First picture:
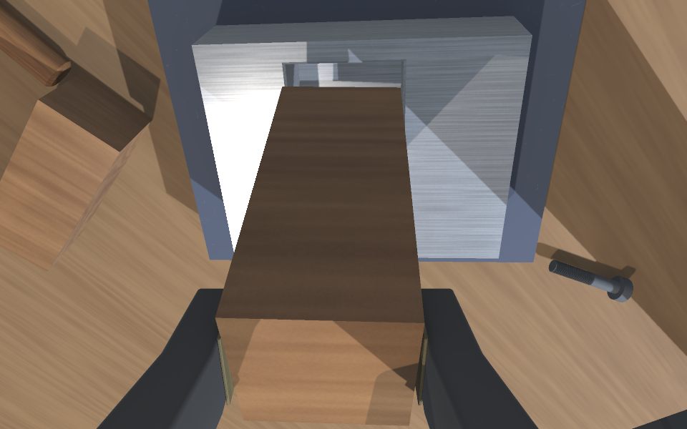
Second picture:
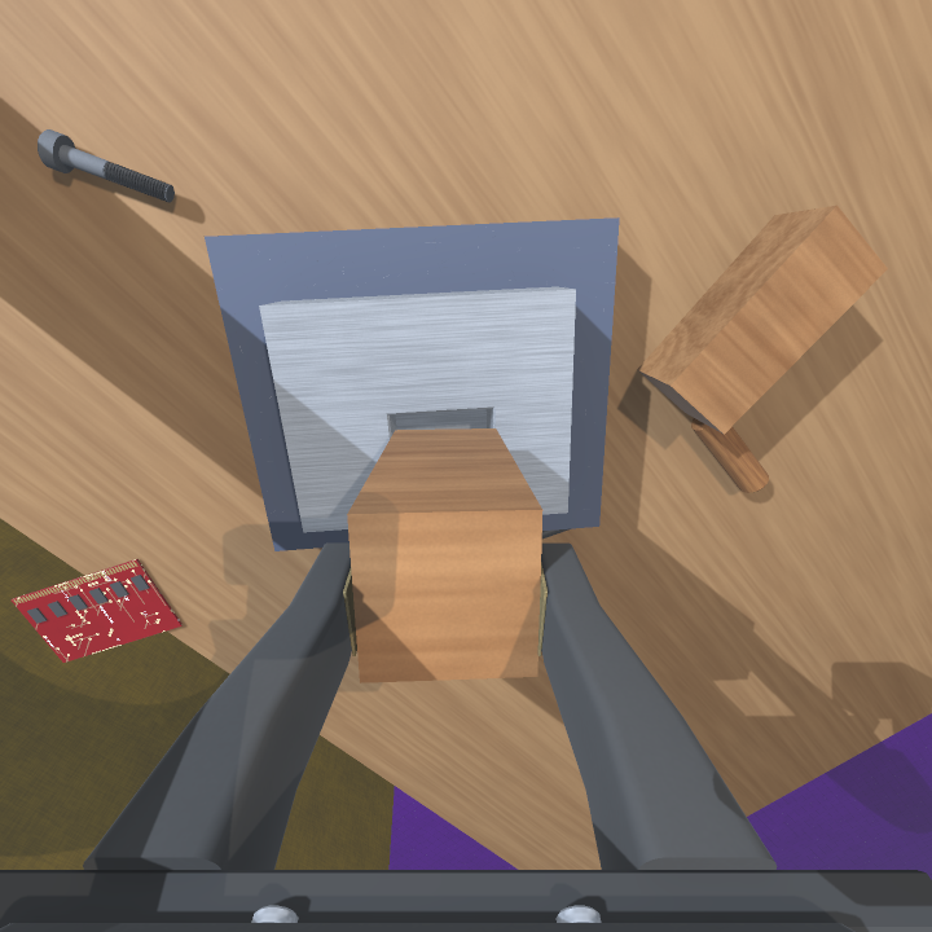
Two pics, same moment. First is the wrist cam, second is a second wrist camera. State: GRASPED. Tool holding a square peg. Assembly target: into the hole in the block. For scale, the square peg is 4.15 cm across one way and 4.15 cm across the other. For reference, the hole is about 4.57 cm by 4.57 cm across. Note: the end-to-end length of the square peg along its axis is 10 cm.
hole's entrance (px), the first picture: [346, 119]
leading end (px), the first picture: [341, 137]
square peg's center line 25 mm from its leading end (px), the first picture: [338, 177]
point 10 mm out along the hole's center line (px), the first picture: [344, 129]
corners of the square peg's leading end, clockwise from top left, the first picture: [282, 86], [400, 87], [394, 182], [291, 180]
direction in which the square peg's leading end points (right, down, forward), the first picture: [0.04, -0.65, 0.76]
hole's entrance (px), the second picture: [444, 460]
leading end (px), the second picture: [446, 477]
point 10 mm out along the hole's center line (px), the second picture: [445, 469]
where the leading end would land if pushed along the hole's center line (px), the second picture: [445, 461]
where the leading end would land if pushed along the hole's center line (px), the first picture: [345, 118]
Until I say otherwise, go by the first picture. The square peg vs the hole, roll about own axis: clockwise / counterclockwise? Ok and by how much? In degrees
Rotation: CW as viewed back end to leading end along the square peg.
2° clockwise
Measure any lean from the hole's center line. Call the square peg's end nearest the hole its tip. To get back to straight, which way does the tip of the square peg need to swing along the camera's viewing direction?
Away from the camera
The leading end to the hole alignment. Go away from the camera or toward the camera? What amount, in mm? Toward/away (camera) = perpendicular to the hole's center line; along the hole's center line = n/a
0 mm
